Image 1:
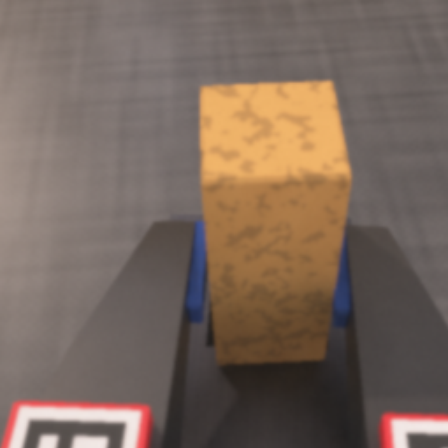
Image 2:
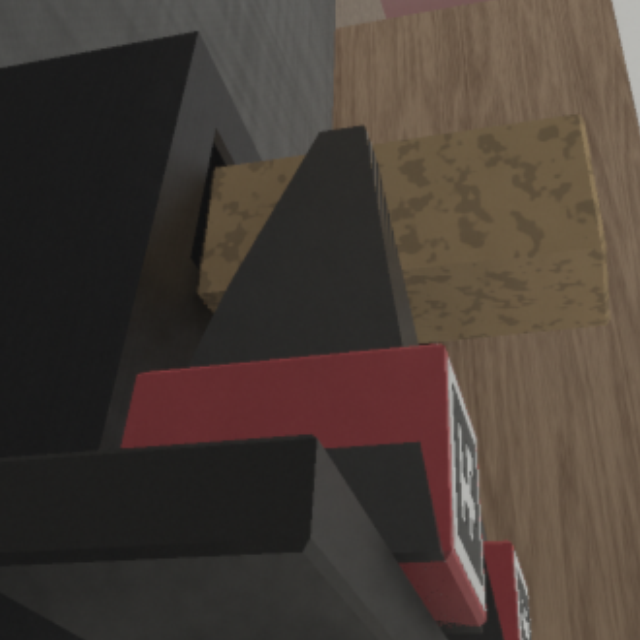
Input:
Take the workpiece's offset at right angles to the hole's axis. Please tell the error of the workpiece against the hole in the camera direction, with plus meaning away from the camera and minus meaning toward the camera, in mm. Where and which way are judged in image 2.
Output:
-3 mm
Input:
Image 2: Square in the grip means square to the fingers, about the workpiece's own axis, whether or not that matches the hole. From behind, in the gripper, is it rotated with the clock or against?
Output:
against
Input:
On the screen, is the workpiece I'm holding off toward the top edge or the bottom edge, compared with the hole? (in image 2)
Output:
bottom
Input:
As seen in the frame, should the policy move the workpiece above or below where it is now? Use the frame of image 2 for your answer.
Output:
Above
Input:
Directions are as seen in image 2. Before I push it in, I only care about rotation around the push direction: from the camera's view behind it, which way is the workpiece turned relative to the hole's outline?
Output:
Counterclockwise
